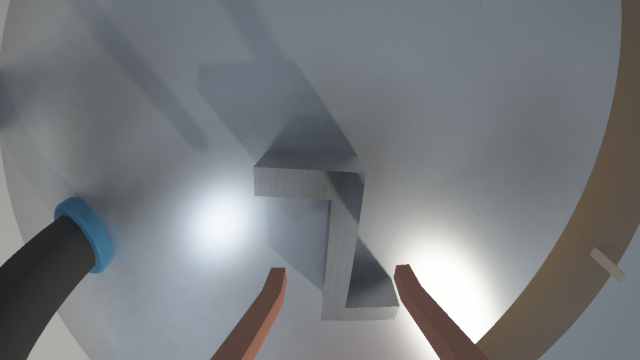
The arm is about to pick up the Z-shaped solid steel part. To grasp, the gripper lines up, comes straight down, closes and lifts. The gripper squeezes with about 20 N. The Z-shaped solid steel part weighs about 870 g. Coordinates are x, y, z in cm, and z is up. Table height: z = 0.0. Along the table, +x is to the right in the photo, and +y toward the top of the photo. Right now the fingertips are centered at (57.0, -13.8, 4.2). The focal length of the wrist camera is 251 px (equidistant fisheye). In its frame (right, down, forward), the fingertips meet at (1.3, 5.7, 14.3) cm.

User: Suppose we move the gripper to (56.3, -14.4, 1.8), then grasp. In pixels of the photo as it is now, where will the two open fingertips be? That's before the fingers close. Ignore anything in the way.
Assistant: (282, 257) and (376, 256)

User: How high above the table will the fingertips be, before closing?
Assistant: 1.8 cm

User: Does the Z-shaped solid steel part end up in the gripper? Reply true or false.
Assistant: true

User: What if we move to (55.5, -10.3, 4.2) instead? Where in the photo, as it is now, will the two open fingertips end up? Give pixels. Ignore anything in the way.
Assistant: (255, 224) and (378, 223)

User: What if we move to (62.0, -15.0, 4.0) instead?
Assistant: (367, 285) and (457, 276)

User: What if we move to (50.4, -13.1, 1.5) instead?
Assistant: (201, 235) and (290, 238)

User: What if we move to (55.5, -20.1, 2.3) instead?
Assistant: (277, 312) and (358, 312)
